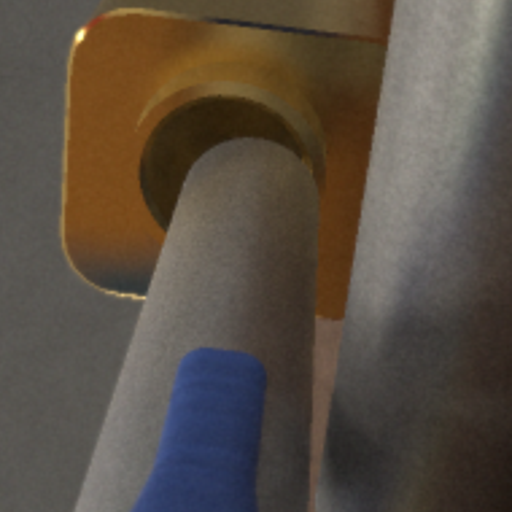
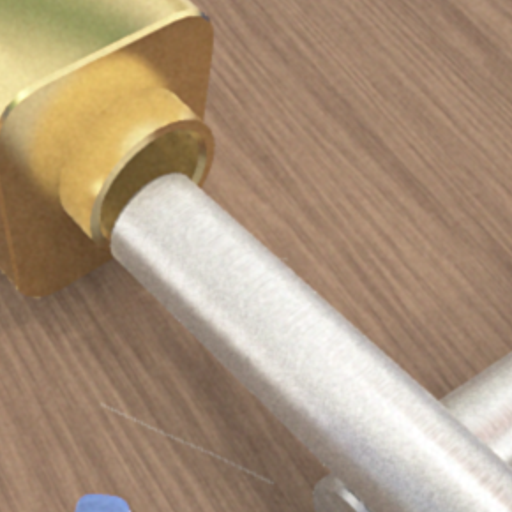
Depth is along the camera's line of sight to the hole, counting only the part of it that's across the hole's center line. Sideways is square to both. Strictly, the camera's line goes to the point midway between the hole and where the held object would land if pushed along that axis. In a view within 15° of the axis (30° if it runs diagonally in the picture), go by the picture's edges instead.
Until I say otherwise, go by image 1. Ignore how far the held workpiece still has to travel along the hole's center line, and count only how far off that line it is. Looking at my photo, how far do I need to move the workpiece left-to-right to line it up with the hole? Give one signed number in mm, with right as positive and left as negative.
-4.1 mm
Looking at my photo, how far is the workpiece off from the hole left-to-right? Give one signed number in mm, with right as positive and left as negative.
+4.1 mm
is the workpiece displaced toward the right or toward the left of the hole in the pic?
toward the right
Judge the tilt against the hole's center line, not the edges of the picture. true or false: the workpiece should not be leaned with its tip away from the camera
true
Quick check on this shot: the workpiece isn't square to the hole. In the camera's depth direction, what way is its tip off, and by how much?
Away from the camera, 2°
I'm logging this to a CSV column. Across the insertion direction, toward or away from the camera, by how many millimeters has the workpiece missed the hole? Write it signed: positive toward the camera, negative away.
-2.2
